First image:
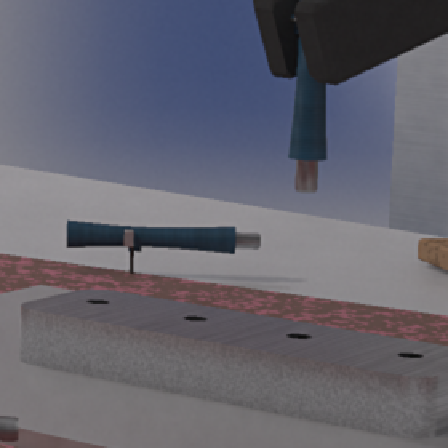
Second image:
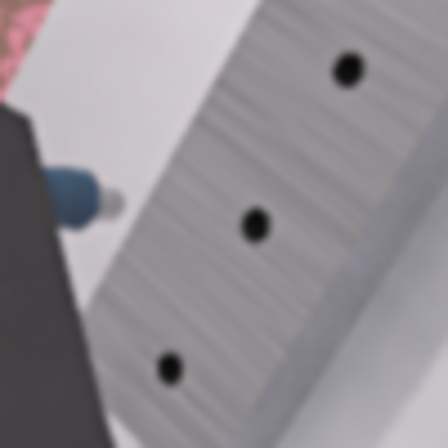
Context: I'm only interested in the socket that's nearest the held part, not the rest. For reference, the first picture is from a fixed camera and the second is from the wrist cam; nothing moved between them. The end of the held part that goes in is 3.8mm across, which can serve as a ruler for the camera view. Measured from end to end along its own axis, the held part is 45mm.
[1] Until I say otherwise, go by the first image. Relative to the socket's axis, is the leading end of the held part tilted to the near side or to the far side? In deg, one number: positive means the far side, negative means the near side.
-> 0
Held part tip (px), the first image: (306, 191)
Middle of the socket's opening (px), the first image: (299, 336)
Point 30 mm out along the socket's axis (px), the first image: (307, 164)
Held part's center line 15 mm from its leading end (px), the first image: (310, 104)
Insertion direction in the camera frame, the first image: [-0.02, 0.99, 0.12]
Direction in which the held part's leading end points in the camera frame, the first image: [-0.02, 0.99, 0.12]
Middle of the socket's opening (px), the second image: (255, 225)
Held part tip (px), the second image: (113, 204)
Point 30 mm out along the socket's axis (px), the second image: (82, 200)
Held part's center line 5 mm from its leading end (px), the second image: (81, 200)
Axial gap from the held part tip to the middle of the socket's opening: 25.3 mm
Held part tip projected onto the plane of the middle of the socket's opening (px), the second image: (256, 225)
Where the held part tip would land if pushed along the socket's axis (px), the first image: (299, 336)
